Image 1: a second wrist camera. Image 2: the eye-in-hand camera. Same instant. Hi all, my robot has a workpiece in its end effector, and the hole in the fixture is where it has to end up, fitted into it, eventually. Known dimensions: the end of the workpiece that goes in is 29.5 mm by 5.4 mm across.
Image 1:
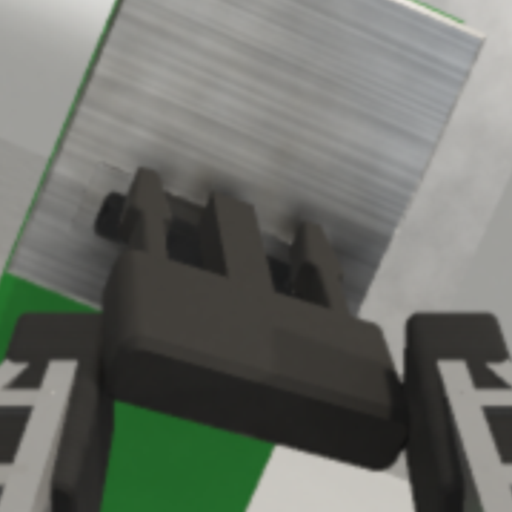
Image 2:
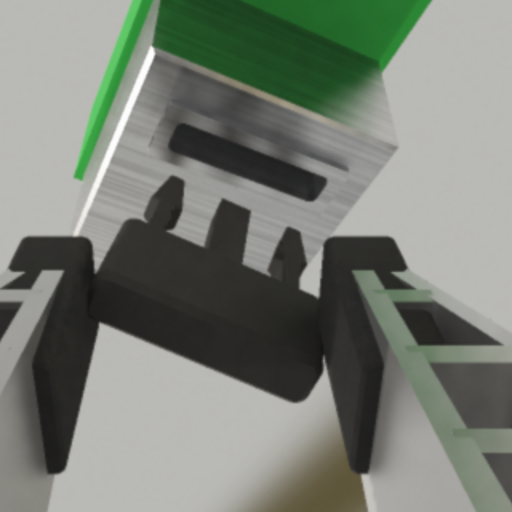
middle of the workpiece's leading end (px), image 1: (225, 213)
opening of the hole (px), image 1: (202, 254)
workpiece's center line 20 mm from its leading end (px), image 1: (240, 291)
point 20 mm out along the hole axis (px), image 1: (201, 286)
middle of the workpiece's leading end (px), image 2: (231, 215)
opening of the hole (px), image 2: (249, 164)
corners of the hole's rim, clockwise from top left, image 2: (179, 120), (330, 179), (313, 203), (165, 148)
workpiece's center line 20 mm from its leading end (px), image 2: (220, 263)
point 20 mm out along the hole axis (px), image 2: (249, 237)
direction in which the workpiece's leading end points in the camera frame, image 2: [0.11, -0.46, 0.88]
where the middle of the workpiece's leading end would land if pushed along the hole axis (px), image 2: (231, 192)
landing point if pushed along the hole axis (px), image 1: (224, 205)
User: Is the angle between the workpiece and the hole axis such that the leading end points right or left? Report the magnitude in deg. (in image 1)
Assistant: 4 degrees left
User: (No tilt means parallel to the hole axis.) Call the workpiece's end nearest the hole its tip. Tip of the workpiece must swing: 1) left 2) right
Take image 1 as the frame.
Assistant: 2
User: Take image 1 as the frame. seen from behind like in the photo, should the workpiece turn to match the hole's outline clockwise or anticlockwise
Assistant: clockwise
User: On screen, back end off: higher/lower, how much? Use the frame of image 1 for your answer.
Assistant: Lower, 18°
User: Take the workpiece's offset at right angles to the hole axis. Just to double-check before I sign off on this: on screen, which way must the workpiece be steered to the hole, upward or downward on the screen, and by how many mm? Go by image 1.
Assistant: Downward, 6.8 mm
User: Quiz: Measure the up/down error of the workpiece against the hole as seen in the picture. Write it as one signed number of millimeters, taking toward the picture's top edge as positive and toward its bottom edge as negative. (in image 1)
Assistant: +6.8 mm
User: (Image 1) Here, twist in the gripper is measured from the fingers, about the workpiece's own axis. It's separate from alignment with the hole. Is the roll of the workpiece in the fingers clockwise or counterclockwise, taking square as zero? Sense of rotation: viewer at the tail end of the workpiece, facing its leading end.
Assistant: clockwise
